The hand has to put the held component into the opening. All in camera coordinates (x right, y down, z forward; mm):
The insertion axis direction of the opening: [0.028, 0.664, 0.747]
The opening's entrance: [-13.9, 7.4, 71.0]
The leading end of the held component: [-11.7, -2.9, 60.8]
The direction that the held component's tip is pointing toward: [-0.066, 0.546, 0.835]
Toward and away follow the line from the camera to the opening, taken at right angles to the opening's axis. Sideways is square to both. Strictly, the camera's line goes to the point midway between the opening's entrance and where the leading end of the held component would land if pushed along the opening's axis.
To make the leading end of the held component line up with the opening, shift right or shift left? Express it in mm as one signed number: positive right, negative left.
-2.8

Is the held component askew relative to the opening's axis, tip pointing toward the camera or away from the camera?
away

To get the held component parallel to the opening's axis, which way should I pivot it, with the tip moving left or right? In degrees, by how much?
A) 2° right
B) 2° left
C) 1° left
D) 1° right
A
